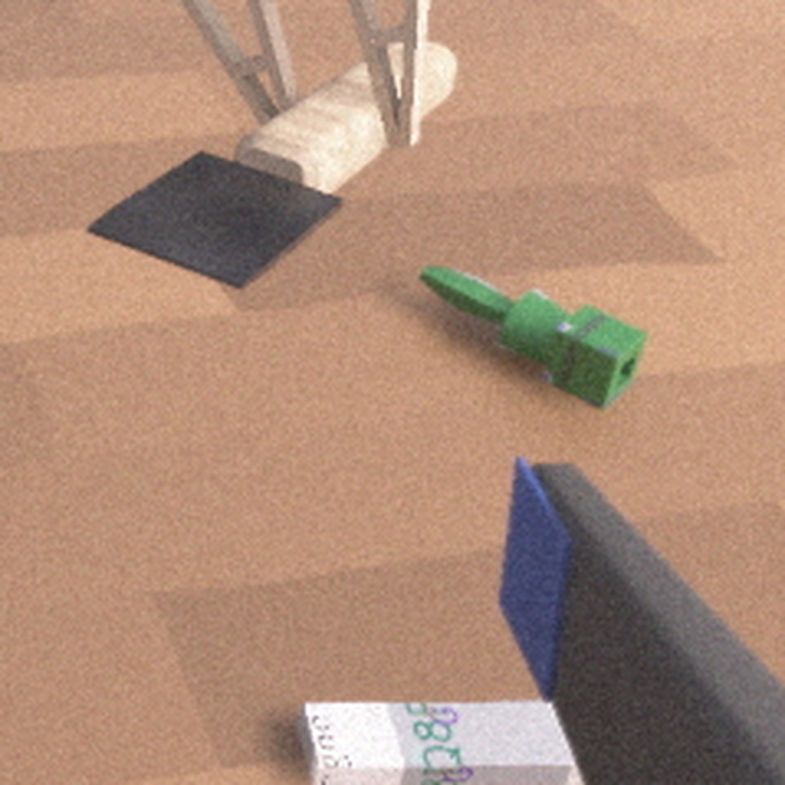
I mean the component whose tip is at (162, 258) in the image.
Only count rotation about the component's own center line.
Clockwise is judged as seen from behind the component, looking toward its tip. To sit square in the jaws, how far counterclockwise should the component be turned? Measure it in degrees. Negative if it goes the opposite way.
-28.1
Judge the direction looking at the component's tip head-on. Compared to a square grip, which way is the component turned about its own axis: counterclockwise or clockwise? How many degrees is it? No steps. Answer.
28.1 degrees clockwise
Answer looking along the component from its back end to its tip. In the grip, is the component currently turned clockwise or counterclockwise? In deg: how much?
28.1 degrees counterclockwise
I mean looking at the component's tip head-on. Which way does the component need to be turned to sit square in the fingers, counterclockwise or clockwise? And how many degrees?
28.1 degrees counterclockwise
